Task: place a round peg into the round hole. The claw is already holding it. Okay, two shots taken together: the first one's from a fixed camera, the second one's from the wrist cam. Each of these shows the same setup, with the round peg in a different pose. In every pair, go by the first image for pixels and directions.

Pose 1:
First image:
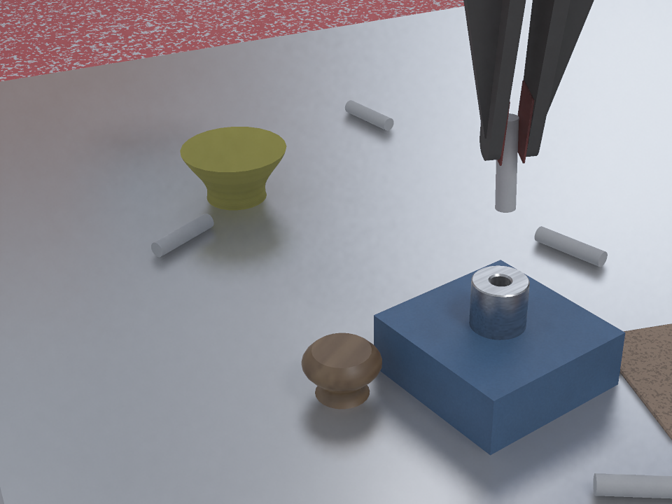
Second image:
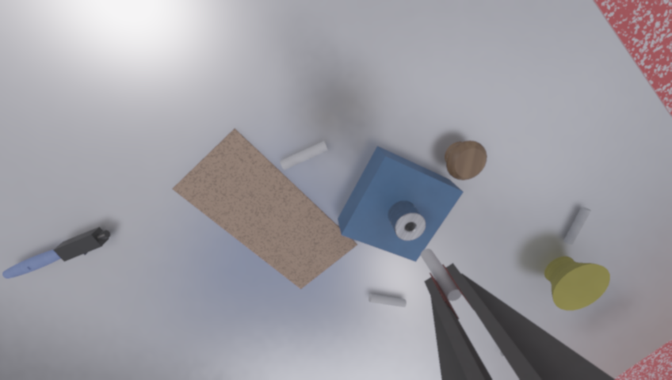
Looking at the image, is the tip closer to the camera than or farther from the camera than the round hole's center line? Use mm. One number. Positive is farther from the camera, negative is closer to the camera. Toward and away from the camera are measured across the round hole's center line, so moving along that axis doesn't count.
0.0
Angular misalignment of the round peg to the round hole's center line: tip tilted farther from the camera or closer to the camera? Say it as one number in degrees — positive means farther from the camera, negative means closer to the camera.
-1.8
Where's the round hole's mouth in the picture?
(500,280)

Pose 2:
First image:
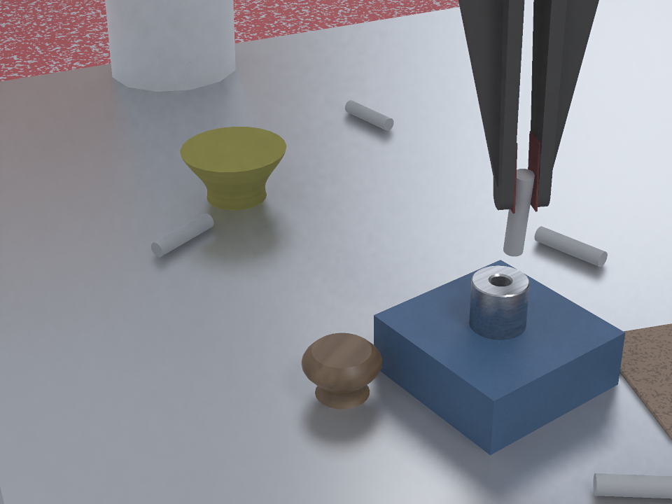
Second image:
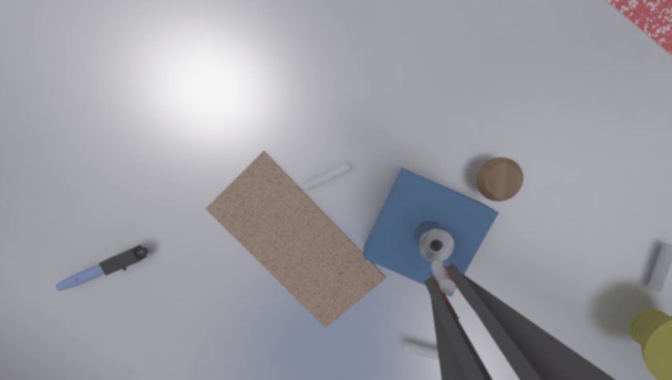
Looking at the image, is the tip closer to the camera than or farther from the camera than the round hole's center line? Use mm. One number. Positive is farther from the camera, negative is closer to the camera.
+7.9
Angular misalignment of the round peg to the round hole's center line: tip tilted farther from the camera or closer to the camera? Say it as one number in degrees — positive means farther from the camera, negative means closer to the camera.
+8.1
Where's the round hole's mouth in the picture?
(500,280)

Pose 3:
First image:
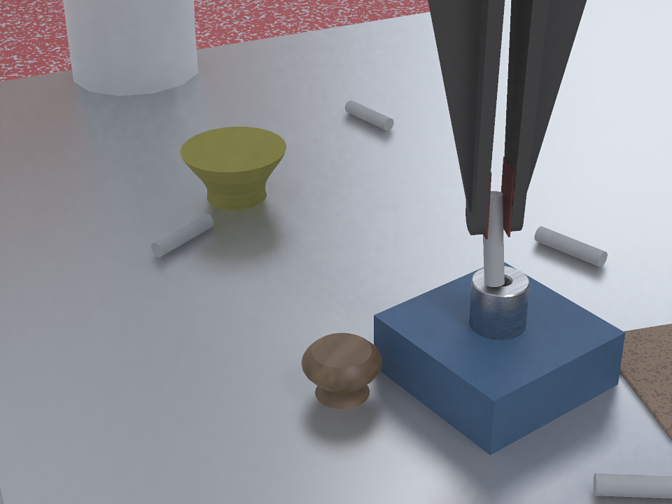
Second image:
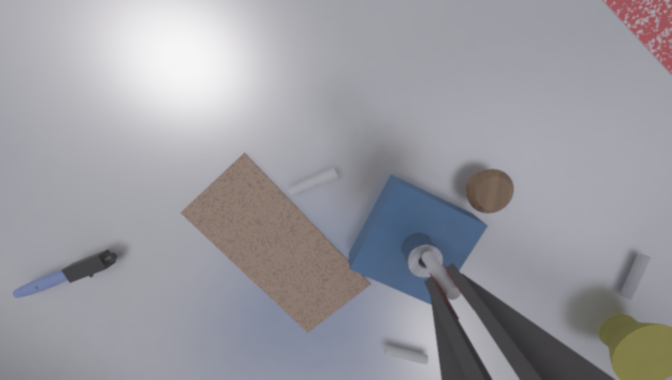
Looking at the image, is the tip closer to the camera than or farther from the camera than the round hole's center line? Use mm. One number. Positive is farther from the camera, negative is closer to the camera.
-2.8
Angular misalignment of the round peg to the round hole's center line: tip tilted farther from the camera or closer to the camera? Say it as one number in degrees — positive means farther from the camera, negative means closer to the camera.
-7.0
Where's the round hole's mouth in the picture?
(500,280)

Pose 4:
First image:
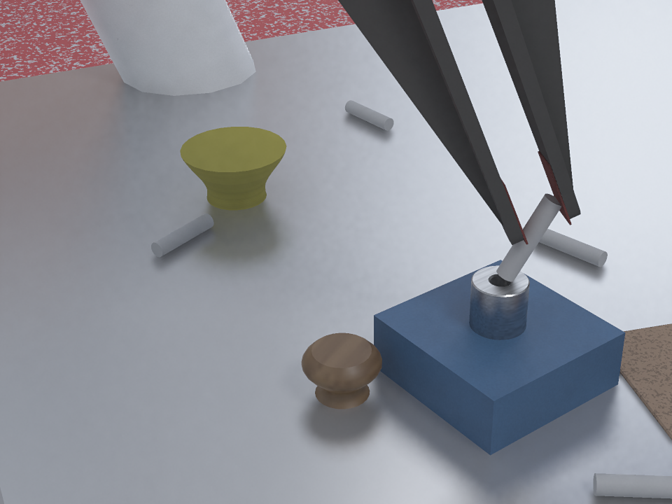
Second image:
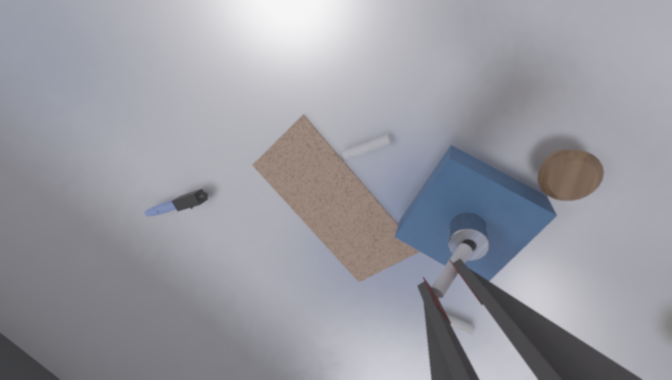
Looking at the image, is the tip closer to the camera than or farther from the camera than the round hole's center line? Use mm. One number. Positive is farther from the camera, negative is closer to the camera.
+0.5
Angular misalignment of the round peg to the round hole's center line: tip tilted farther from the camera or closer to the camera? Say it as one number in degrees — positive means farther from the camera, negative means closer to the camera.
-7.0
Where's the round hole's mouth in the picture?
(500,280)

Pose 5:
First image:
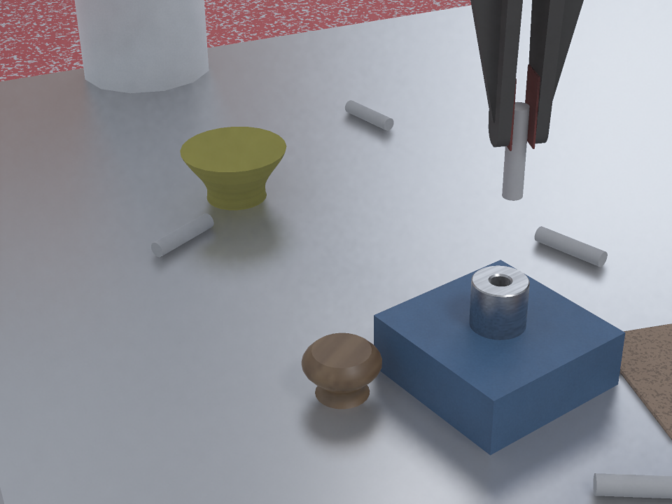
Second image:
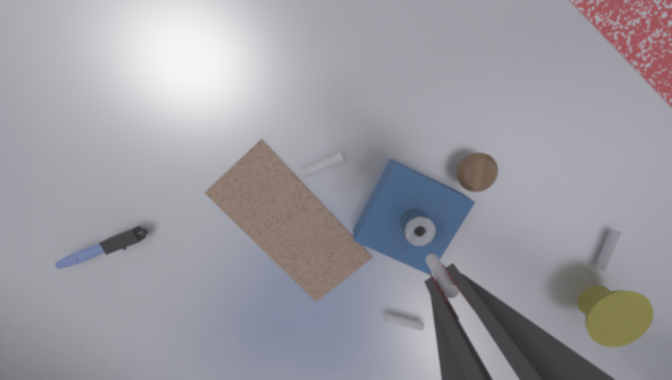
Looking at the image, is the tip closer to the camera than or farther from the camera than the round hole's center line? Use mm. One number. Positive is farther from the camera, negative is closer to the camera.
+3.2
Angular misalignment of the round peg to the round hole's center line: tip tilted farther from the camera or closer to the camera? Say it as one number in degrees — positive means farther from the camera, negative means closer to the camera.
0.0
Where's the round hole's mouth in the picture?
(500,280)
